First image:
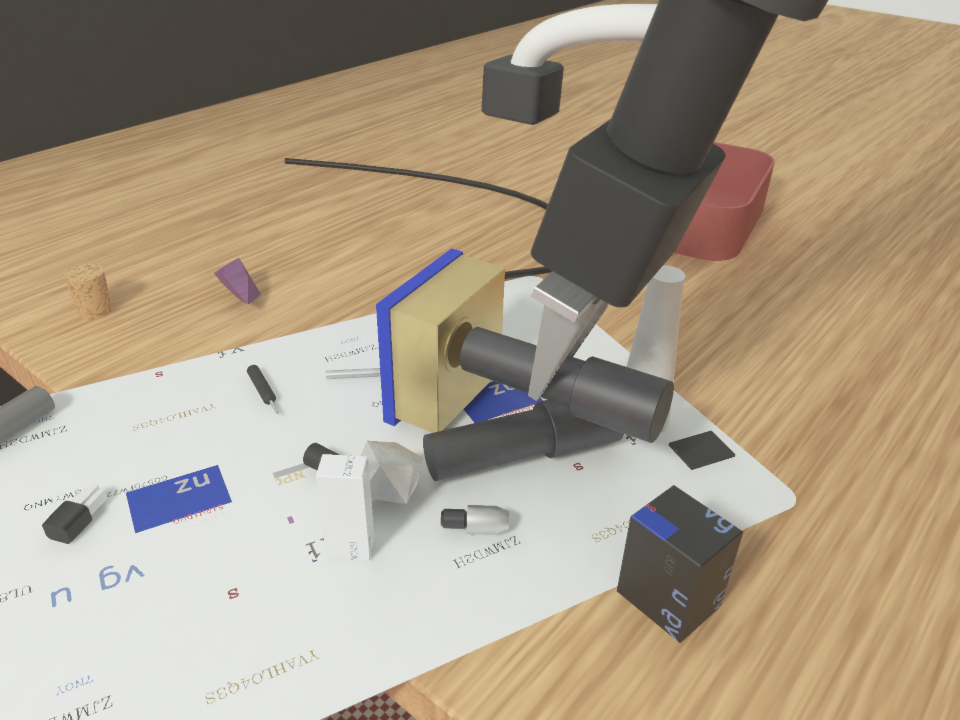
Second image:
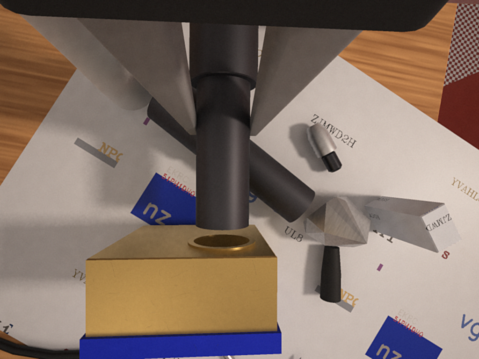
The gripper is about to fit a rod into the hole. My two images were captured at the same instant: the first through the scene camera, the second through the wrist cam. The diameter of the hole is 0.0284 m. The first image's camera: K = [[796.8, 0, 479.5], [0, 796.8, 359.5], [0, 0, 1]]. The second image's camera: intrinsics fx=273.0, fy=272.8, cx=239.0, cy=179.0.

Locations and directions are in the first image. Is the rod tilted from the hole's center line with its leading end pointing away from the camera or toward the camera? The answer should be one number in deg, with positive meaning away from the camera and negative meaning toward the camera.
1
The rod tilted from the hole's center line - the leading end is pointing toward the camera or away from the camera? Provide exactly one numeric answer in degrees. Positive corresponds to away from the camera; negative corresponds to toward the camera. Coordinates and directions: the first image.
1
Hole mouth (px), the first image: (460, 344)
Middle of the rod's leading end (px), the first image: (472, 348)
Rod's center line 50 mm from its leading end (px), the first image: (548, 374)
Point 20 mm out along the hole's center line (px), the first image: (490, 355)
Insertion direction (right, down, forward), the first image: [-0.86, -0.31, 0.40]
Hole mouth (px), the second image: (221, 240)
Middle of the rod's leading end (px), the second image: (222, 224)
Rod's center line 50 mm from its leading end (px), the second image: (223, 126)
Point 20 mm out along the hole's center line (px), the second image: (221, 201)
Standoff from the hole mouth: 8 mm
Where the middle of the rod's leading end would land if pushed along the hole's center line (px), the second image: (222, 240)
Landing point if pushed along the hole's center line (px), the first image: (460, 344)
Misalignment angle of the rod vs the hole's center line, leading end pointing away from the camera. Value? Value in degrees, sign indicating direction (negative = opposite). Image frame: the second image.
1
